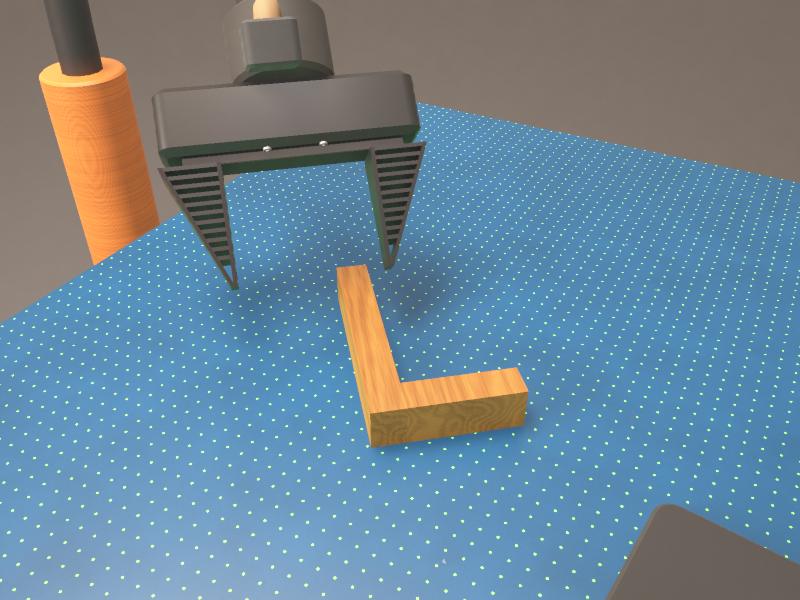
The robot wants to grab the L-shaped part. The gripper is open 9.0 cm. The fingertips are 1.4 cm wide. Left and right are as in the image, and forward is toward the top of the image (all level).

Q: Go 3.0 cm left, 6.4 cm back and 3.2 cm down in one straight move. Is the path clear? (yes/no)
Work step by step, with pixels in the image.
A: Path of the gripper's tip: (313, 277) to (253, 389)
Height above the table: 4.1 cm to 0.9 cm
After 2.5 cm, a finger hits the L-shaped part at (372, 302).
Answer: no
